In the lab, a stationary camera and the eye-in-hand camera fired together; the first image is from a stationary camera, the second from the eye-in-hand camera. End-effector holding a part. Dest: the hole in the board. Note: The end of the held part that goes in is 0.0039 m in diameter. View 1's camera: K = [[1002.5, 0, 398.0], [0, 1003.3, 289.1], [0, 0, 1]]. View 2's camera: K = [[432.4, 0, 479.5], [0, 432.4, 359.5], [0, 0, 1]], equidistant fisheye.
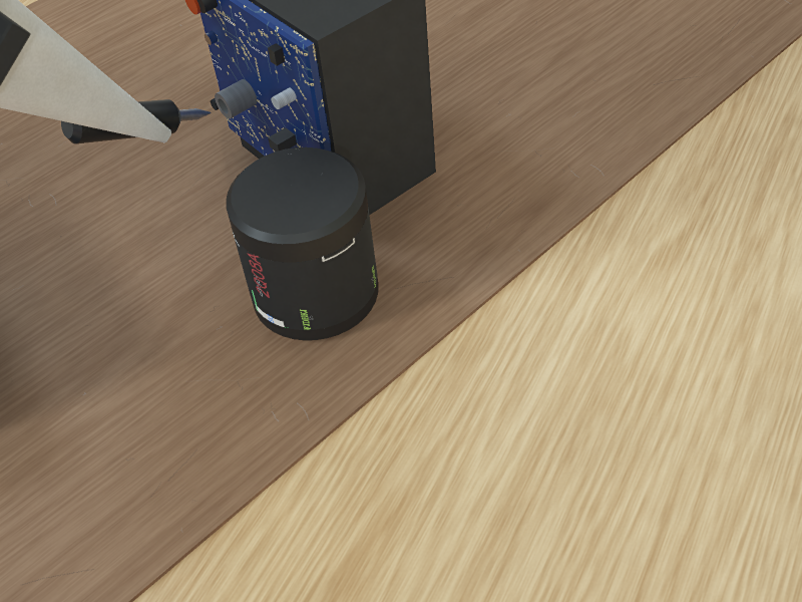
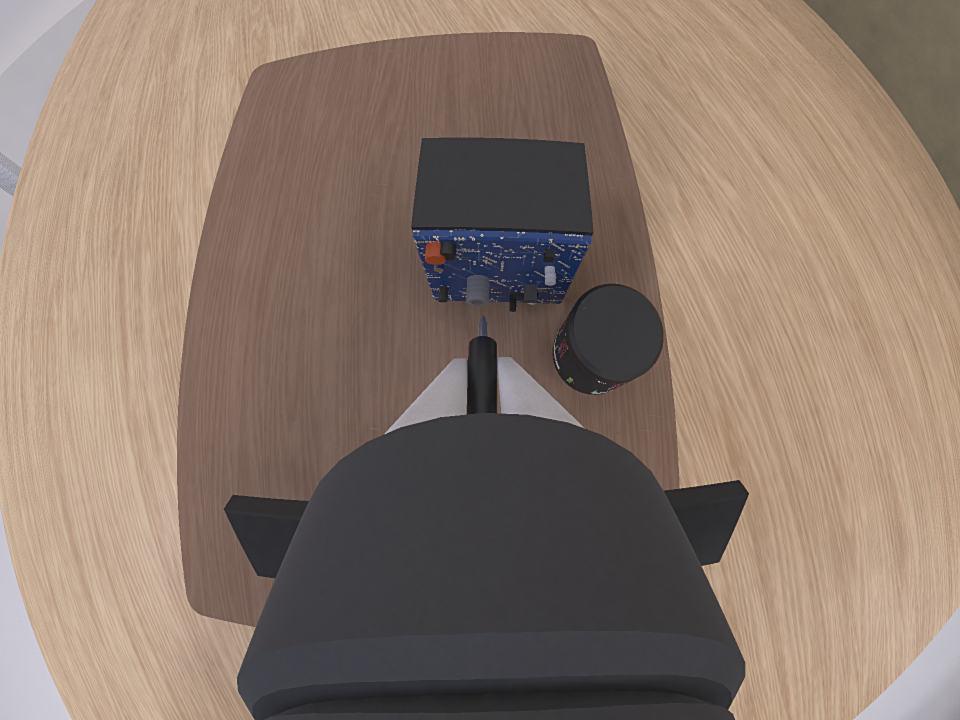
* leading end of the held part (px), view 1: (210, 112)
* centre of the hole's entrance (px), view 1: (223, 106)
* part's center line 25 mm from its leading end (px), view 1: (148, 118)
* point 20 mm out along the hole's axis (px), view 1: (176, 132)
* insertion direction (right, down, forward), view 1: [0.75, -0.52, 0.40]
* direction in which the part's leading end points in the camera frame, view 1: [0.71, -0.20, 0.68]
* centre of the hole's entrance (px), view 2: (477, 302)
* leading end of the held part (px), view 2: (483, 315)
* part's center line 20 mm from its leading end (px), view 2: (482, 351)
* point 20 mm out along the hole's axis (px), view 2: (476, 346)
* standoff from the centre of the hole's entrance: 0.007 m
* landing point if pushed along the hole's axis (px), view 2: (483, 300)
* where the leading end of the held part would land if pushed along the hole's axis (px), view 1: (226, 104)

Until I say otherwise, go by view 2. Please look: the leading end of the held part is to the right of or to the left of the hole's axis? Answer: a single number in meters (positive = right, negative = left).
0.003

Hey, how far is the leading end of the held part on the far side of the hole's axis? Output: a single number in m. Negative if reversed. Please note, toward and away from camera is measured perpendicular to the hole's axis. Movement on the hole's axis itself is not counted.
-0.003

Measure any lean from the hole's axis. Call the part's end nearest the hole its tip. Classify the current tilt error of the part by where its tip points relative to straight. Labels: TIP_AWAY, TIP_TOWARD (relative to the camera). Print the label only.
TIP_AWAY

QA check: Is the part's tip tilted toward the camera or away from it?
The tip is tilted 25° away from the camera.

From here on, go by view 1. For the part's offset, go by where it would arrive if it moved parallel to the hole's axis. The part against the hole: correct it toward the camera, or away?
away
